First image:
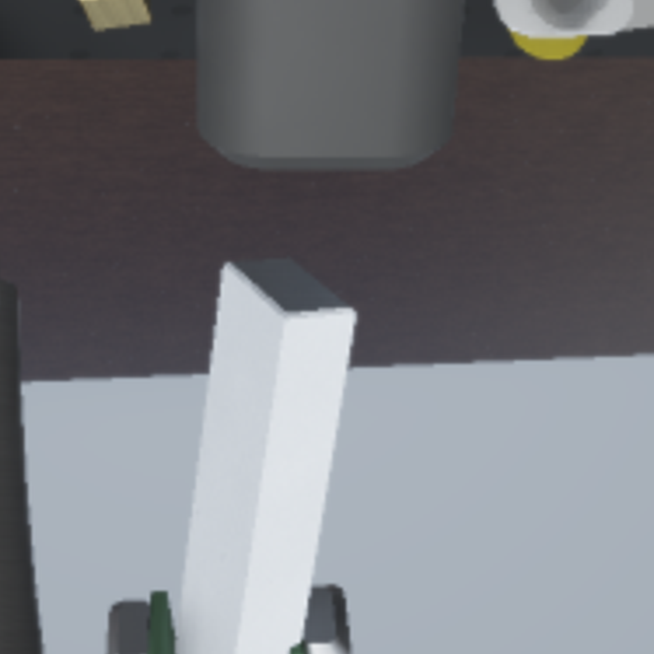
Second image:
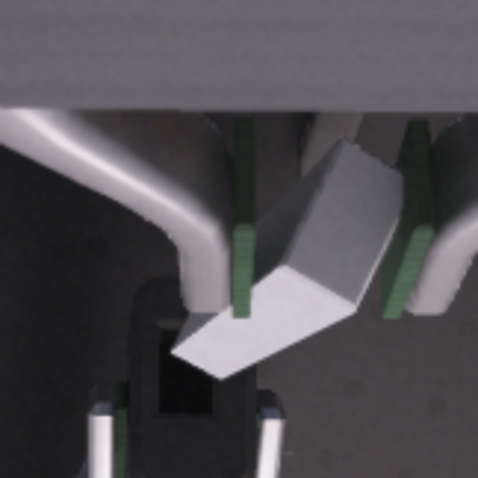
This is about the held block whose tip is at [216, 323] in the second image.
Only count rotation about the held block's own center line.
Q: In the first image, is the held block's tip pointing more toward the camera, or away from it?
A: toward

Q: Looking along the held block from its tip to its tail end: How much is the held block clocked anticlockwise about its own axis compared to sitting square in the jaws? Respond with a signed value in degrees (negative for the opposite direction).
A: 27

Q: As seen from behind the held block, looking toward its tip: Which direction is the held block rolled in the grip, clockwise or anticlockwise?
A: clockwise

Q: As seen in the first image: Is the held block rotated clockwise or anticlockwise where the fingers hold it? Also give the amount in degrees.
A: 27° anticlockwise
